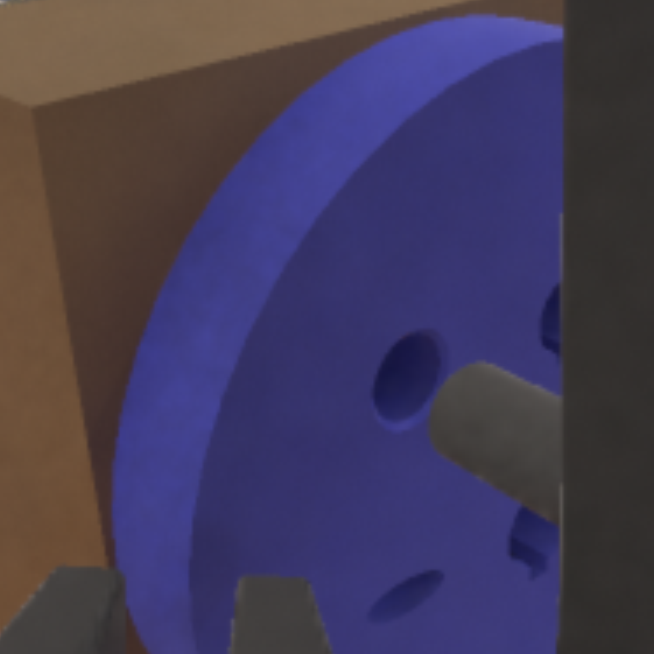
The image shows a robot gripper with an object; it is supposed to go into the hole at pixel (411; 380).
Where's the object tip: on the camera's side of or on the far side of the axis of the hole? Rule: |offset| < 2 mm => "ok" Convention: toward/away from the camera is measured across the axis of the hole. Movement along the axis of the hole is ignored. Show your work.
Tip at (461, 408), hole at (411, 380)
Gap along the axis ≈ 21.5 mm
Pushed straight in, it lands at (321, 340)
Its miss has a component of 98.7 px towards the camera
Scale that way ≈ 5.8 px/mm
Offset = 98.7 / 5.8 = 17.0 mm
Answer: Camera's side
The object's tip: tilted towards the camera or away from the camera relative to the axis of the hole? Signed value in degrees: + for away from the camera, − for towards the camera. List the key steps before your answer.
Tip at (461, 408)
10 mm back along its center line: (525, 442)
If it were straight, that would be at (537, 444)
The difference has a component of 10.7 px towards the camera
At about 5.94 px/mm, that's 10.7 / 5.94 = 1.8 mm
Its tail end leans asin(1.8 / 10) = 10° that way, so its tip points away from the camera
Answer: 10
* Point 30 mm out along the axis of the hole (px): (608, 475)
